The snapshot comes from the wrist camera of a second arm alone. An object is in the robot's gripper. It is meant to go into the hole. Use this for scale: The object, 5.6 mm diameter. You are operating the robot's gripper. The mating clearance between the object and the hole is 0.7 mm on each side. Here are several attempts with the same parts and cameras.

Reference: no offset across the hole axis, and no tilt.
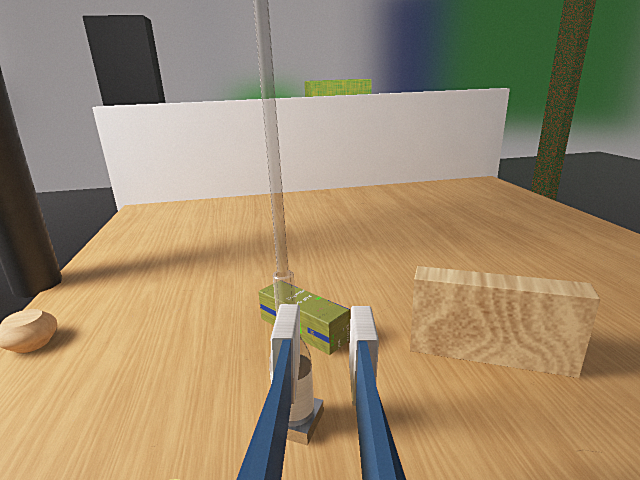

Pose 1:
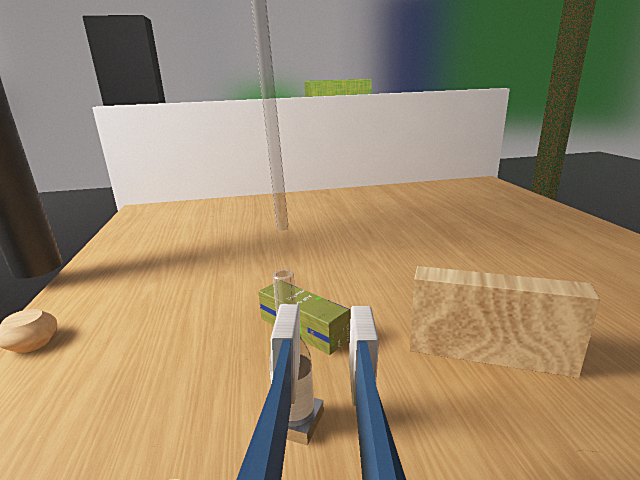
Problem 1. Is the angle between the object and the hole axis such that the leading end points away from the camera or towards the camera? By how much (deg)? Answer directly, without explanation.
away, 1 degree
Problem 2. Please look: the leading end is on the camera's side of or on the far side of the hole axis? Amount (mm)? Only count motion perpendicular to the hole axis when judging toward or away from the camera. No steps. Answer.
0.0 mm
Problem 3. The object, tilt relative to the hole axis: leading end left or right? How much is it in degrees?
right, 1 degree
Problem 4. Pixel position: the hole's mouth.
(283, 273)

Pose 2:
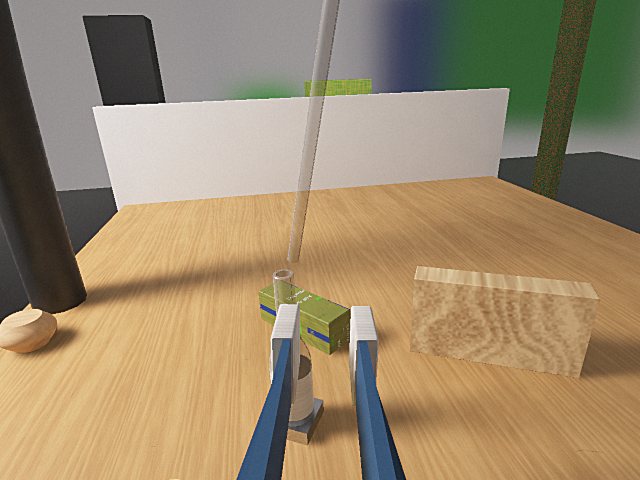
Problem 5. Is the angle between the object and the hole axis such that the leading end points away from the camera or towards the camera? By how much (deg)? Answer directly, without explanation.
away, 13 degrees
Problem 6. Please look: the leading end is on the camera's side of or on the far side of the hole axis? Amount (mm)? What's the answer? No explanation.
far side, 3.4 mm
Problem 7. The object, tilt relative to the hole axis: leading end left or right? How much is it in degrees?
left, 10 degrees
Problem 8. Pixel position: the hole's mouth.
(283, 273)

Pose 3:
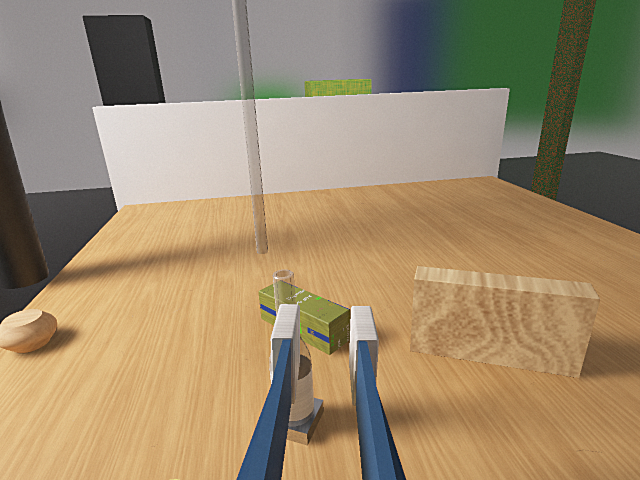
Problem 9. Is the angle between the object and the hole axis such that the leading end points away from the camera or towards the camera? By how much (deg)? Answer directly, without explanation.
0 degrees
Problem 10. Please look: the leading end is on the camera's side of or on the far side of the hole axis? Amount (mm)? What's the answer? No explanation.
far side, 8.6 mm
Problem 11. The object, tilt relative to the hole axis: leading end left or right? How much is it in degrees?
0 degrees
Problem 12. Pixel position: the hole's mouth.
(283, 273)

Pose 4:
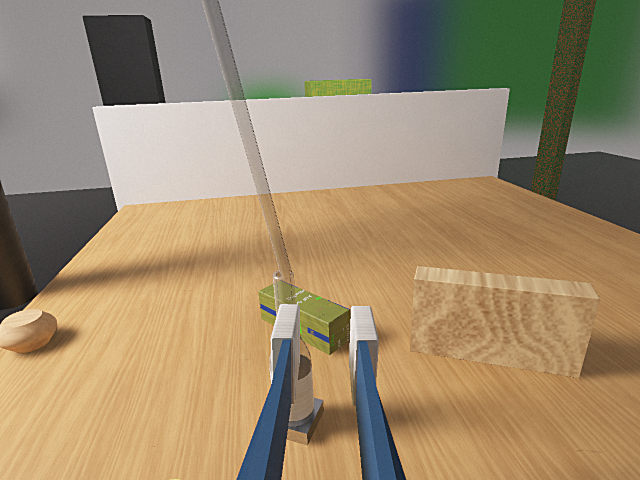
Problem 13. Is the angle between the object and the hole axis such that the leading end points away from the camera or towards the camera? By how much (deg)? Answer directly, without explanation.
away, 6 degrees
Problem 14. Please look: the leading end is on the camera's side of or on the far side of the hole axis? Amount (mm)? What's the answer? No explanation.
camera's side, 3.0 mm
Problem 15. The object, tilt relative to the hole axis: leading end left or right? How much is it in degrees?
right, 9 degrees
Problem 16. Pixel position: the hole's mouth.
(283, 273)

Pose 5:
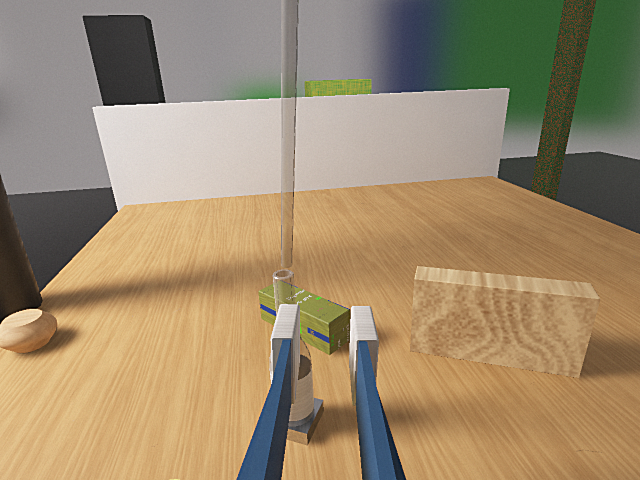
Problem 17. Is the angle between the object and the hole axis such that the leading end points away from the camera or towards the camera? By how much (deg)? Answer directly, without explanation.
away, 13 degrees
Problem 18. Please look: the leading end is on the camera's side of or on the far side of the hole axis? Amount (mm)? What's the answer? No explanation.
0.0 mm
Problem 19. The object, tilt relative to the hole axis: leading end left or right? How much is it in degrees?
left, 4 degrees
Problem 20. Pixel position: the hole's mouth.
(283, 273)

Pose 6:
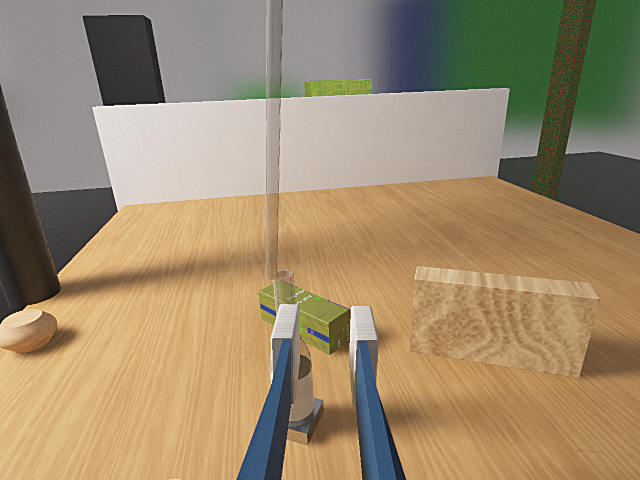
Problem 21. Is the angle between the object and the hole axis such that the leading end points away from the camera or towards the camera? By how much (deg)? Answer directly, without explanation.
away, 7 degrees
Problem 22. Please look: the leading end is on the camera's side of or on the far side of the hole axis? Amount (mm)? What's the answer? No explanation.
camera's side, 4.4 mm
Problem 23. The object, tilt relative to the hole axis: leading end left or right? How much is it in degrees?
left, 5 degrees
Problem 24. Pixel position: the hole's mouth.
(283, 273)

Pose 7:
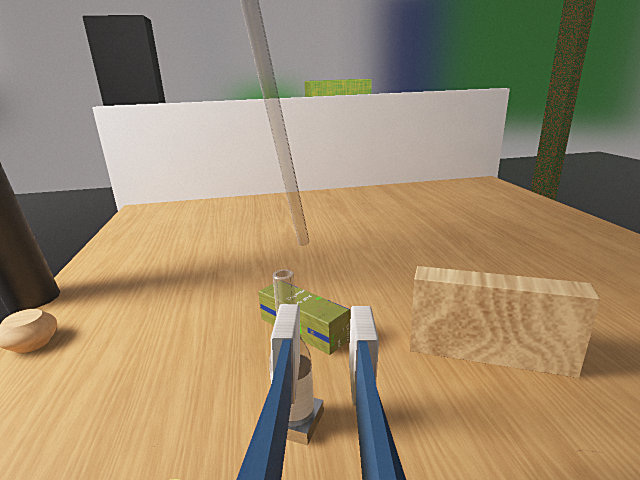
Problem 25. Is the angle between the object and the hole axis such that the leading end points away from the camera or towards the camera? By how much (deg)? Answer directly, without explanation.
away, 20 degrees
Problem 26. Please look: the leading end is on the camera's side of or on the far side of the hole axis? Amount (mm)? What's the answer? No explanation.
far side, 4.0 mm
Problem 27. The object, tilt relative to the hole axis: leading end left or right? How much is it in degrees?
right, 8 degrees
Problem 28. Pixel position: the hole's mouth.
(283, 273)
